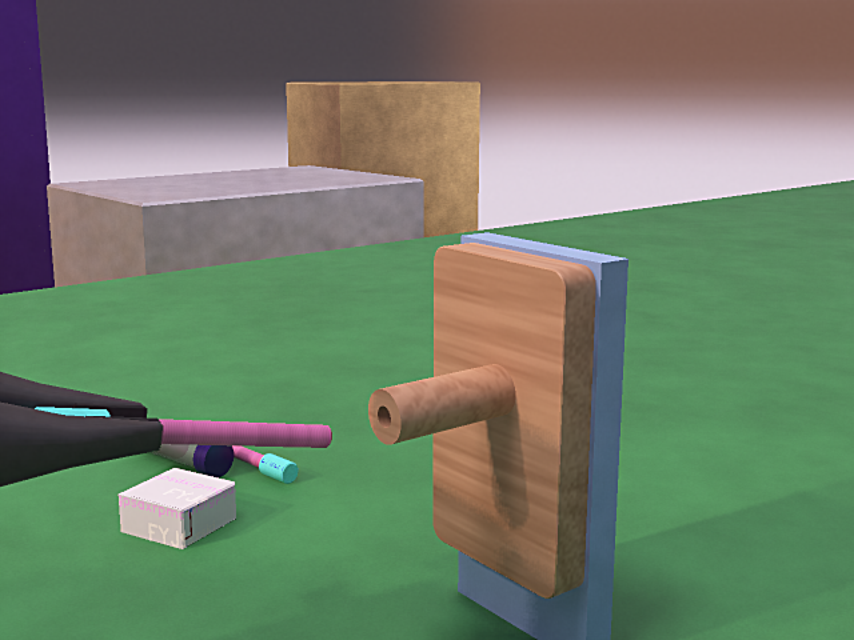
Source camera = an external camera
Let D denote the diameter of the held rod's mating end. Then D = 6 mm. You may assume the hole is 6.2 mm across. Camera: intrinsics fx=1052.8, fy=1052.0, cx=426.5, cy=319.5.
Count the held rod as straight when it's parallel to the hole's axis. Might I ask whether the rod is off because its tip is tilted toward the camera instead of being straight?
Yes

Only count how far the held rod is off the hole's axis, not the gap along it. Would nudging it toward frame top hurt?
No

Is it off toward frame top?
No

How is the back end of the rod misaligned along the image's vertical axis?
Tilted up

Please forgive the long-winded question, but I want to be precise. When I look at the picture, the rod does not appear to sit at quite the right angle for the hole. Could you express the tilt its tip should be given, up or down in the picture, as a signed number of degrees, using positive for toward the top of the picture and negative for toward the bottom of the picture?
+14°

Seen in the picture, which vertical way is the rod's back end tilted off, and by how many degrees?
Up, 14°
